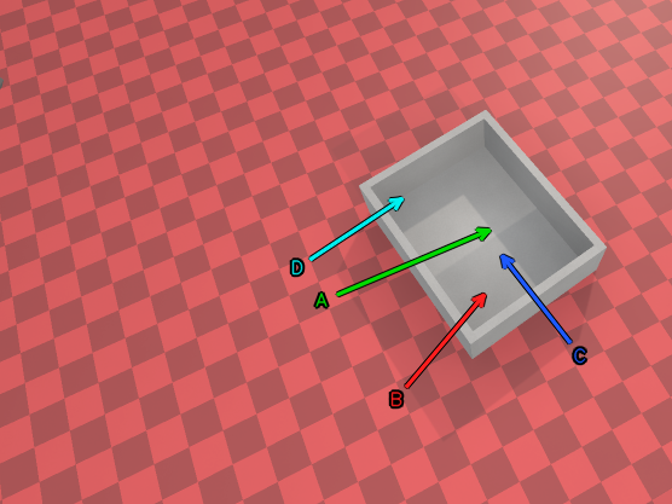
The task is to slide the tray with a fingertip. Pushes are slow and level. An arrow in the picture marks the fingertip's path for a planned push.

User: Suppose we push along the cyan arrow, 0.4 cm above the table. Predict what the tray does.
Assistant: It slides, and turns clockwise by about 15° (seen from above).
